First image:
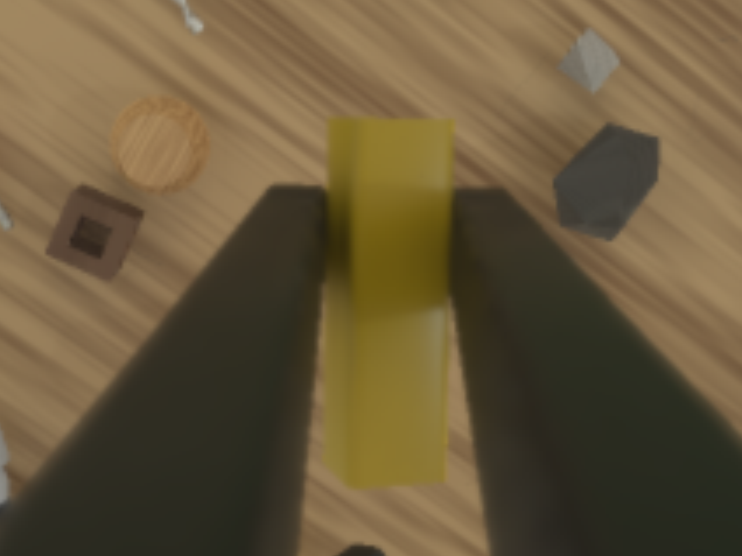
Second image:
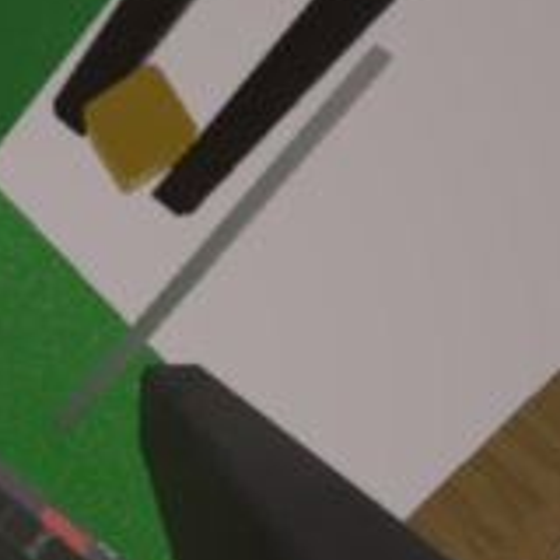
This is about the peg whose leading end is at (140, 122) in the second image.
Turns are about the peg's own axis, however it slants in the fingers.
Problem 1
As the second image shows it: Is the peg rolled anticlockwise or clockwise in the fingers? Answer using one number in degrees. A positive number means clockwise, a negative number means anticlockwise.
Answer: 17.8
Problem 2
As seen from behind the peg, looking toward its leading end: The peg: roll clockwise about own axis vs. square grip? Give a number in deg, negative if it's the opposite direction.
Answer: -17.8
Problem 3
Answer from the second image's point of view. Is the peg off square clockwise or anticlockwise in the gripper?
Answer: clockwise
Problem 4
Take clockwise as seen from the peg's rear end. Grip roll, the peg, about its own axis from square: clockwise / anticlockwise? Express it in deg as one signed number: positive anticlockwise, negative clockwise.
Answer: 17.8
